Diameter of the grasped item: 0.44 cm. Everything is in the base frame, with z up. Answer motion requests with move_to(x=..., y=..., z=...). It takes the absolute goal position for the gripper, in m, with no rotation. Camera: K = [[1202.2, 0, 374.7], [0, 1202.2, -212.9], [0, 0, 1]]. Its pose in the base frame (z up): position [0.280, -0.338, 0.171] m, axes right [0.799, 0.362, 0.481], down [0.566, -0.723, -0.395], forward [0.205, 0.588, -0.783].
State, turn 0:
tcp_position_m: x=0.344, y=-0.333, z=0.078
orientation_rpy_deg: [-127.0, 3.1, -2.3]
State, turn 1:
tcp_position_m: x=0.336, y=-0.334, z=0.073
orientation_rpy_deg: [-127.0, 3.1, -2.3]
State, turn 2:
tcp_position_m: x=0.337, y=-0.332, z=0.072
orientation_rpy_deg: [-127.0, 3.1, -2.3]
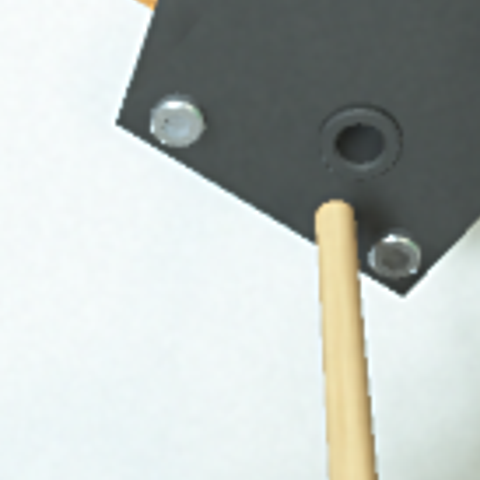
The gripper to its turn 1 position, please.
move_to(x=0.336, y=-0.334, z=0.073)

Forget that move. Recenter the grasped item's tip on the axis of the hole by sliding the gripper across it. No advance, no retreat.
move_to(x=0.337, y=-0.329, z=0.075)
